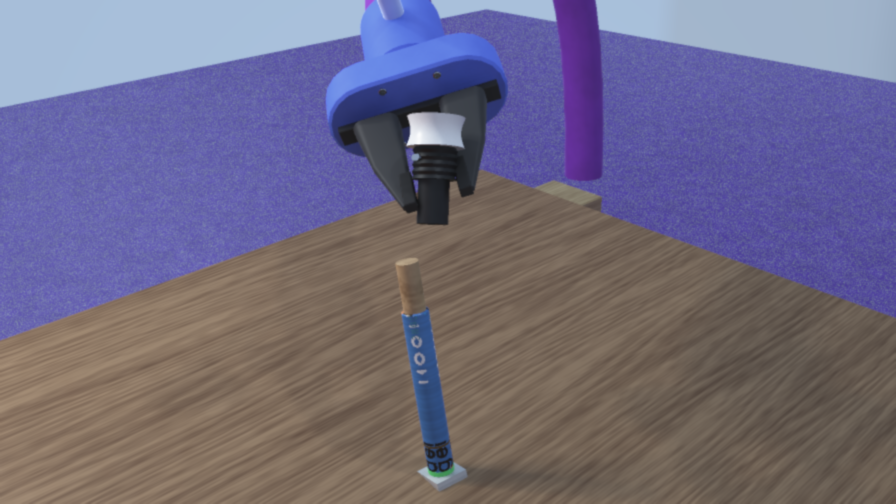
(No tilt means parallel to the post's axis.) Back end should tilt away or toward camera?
toward
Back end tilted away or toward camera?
away
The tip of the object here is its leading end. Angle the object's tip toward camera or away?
away
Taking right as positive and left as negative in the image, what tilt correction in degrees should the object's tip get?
11°
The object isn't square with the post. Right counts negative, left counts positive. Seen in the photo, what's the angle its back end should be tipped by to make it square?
11°
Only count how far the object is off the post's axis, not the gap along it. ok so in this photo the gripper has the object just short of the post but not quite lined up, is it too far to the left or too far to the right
too far to the right
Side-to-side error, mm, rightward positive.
17.5 mm
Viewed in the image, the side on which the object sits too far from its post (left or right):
Right
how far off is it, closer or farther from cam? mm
closer, 7.5 mm
